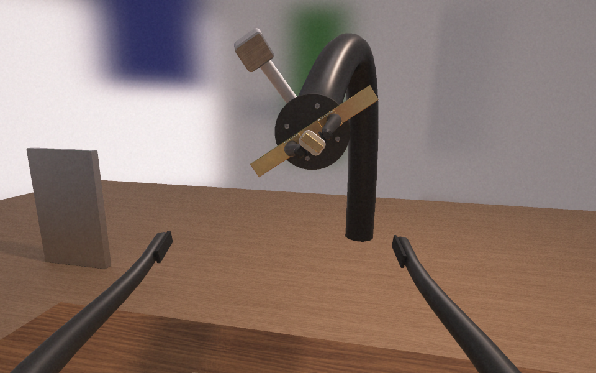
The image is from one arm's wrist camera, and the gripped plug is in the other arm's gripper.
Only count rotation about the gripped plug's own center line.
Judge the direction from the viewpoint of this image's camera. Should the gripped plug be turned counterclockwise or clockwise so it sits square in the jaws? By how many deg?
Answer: 20° clockwise
